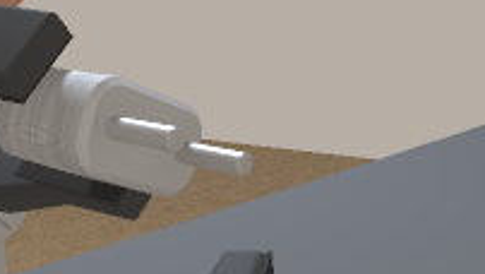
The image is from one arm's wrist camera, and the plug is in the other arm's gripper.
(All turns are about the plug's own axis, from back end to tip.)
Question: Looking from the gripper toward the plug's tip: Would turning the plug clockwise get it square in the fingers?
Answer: No

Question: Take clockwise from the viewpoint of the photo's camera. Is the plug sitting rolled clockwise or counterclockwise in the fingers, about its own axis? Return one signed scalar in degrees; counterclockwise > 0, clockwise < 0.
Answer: 24

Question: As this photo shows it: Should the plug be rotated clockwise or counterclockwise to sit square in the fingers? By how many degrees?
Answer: 24° clockwise

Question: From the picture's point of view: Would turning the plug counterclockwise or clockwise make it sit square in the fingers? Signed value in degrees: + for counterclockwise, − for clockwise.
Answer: -24
